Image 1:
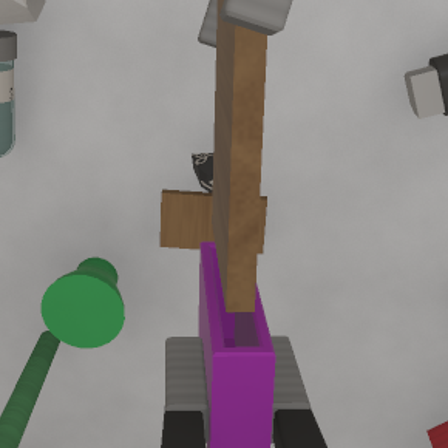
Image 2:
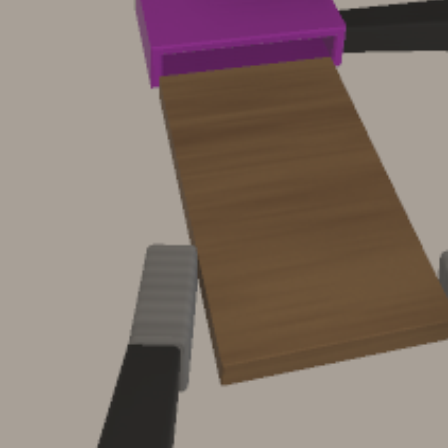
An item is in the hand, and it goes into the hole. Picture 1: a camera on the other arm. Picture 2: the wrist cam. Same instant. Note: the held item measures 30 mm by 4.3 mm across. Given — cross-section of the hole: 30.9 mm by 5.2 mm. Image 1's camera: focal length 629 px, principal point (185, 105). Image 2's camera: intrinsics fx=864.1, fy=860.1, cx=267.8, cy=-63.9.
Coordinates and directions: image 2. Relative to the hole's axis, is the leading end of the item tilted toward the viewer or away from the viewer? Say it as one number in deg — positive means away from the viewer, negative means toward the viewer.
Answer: 0
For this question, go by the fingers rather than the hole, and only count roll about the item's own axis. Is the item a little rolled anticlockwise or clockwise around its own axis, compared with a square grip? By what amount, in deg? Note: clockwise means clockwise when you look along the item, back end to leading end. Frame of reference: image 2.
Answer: 1° clockwise
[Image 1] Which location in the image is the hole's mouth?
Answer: (232, 288)
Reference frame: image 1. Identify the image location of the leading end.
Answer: (230, 262)
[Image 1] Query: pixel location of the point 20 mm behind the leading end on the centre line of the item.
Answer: (234, 153)
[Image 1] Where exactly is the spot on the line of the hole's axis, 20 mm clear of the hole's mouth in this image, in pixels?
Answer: (235, 180)
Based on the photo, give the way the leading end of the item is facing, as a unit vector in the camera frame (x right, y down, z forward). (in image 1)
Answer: [-0.01, 0.96, 0.26]
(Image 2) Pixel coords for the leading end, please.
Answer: (246, 75)
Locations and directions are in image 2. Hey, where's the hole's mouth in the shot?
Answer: (250, 58)
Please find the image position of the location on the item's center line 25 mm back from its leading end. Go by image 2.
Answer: (284, 185)
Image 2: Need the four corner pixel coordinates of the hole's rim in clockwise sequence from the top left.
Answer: (162, 56), (335, 37), (332, 60), (162, 79)
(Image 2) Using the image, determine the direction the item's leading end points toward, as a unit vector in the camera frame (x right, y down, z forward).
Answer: [-0.25, -0.52, 0.82]
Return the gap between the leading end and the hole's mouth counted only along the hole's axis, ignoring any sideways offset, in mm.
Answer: 4
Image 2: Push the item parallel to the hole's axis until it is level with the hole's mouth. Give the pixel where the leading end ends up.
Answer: (240, 60)
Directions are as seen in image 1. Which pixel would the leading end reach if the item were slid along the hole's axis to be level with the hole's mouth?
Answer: (229, 283)
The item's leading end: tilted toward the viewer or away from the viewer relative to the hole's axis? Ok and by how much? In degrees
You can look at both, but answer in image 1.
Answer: 0°
